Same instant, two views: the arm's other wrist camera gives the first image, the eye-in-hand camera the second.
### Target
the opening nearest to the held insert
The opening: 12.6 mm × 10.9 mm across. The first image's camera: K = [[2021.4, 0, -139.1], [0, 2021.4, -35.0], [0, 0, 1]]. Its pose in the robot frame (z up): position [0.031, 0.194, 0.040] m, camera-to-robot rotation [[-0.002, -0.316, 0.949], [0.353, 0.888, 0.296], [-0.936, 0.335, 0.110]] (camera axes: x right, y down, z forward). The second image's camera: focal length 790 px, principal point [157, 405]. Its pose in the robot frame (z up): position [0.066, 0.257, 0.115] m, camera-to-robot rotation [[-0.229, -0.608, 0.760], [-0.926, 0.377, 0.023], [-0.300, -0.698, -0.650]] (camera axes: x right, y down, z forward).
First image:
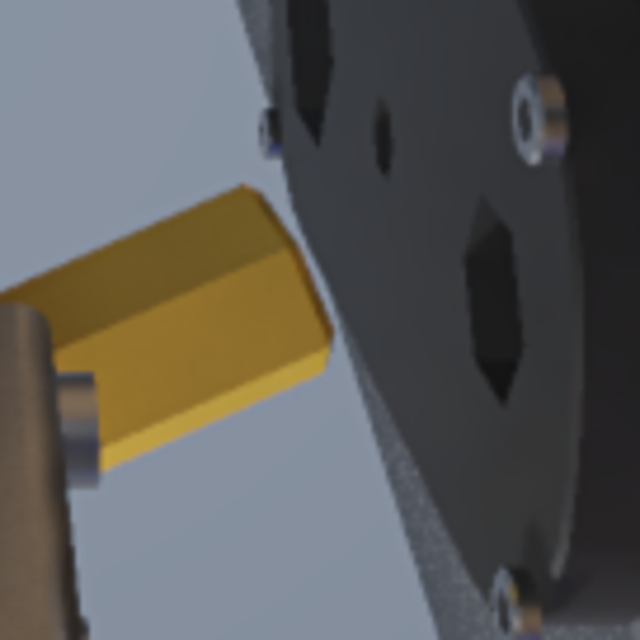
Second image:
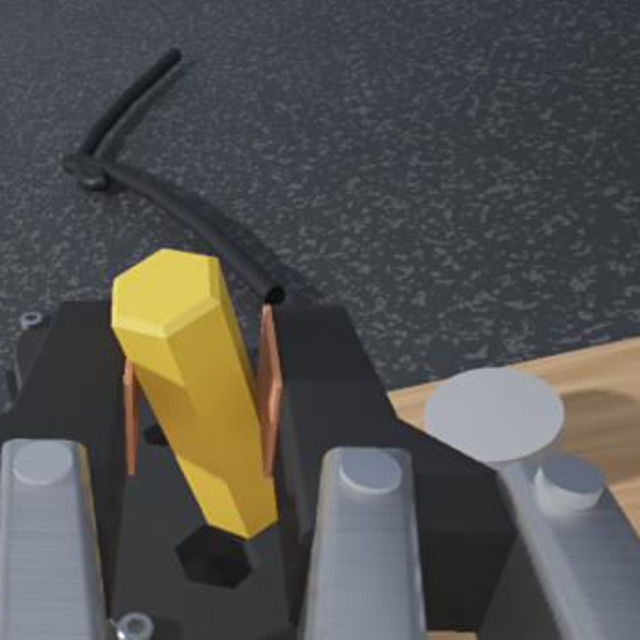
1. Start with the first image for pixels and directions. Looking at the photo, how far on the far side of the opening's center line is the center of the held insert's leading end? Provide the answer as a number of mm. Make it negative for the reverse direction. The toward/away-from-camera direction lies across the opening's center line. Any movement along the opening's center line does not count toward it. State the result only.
-2.9
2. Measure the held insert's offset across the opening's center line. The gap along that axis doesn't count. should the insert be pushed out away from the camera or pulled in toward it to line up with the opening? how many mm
pushed out away from the camera, 2.9 mm
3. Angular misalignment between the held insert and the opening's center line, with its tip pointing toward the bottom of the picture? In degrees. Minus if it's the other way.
-22
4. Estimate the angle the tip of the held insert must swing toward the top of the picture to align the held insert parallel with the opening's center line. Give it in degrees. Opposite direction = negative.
-22
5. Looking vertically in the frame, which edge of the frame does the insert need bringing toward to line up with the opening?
The bottom edge
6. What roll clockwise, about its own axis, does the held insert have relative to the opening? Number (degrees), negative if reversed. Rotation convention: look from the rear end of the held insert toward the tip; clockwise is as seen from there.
19
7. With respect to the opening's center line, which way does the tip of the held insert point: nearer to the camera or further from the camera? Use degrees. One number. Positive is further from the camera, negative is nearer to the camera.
0
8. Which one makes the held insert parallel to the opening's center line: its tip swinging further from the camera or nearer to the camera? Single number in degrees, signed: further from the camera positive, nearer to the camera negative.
0
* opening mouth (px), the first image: [492, 299]
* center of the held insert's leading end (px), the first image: [296, 272]
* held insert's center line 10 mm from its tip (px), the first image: [137, 343]
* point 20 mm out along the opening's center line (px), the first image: [148, 309]
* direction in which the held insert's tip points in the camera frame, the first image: [0.92, -0.40, 0.03]
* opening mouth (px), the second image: [217, 555]
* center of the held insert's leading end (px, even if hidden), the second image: [247, 500]
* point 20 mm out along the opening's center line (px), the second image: [224, 448]
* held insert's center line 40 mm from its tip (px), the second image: [164, 289]
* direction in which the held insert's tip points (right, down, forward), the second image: [0.28, 0.59, 0.76]
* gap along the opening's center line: 11.8 mm
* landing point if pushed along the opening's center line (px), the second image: [241, 560]
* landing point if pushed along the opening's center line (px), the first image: [503, 266]
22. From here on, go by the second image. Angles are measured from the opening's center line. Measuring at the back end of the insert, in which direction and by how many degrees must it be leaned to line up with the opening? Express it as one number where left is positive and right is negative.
-14°
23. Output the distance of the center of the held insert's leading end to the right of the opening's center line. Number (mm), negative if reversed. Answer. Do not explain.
3.4
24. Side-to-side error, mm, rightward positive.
3.4 mm
